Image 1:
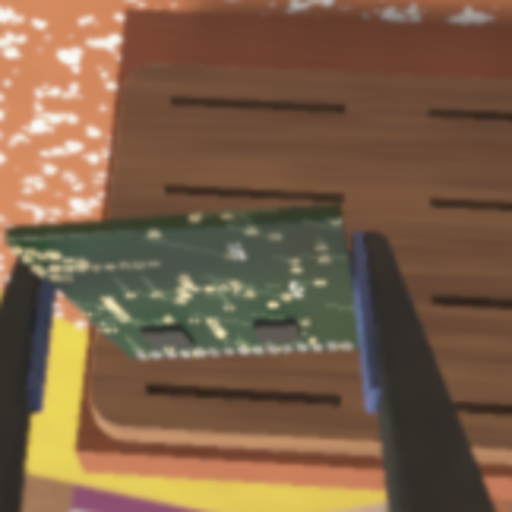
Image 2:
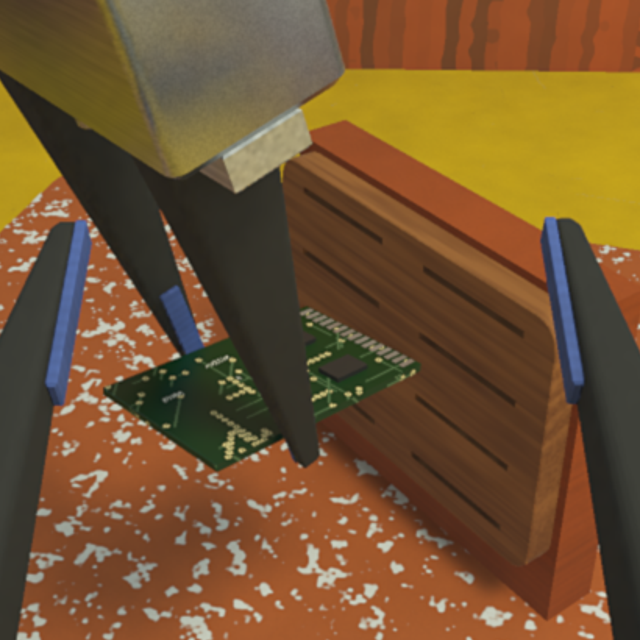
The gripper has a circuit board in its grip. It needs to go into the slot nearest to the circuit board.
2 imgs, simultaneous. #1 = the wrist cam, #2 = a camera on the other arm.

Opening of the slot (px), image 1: (242, 394)
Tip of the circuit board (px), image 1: (245, 348)
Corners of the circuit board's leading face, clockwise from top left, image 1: (132, 348), (362, 336), (363, 348), (132, 359)
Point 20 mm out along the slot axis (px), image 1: (245, 353)
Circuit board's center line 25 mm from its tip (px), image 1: (216, 300)
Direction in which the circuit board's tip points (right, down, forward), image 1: [0.17, 0.31, 0.94]
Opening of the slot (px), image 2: (471, 300)
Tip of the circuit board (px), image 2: (361, 336)
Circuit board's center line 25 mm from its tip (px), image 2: (273, 376)
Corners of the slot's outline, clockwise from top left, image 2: (423, 265), (524, 331), (523, 338), (422, 272)
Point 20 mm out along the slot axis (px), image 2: (401, 331)
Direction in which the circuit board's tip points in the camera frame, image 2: [0.71, -0.24, 0.67]
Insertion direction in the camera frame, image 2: [0.81, -0.29, 0.51]
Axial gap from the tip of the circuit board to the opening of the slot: 31 mm
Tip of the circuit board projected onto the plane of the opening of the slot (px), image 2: (472, 288)
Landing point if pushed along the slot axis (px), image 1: (242, 412)
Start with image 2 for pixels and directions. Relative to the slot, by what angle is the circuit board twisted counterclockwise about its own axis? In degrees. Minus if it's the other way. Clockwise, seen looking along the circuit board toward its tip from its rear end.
4
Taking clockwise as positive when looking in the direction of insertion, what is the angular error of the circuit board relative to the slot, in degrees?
-4°
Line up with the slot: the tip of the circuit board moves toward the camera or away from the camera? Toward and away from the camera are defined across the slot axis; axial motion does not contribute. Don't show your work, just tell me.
Away
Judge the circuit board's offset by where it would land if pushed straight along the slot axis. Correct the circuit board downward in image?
Yes
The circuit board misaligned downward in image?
No
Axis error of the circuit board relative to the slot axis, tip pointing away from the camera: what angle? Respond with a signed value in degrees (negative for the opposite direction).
11
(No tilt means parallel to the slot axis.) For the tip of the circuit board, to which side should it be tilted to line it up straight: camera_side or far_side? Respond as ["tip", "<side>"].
["tip", "camera_side"]
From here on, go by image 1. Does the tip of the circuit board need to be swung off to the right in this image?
No.
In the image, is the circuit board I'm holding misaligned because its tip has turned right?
Yes
